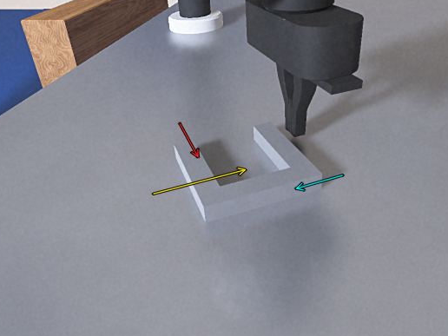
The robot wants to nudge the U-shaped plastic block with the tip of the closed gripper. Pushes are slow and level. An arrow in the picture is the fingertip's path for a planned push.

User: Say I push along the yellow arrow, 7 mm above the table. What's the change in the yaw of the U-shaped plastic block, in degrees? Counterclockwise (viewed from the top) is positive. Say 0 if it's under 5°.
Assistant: 0
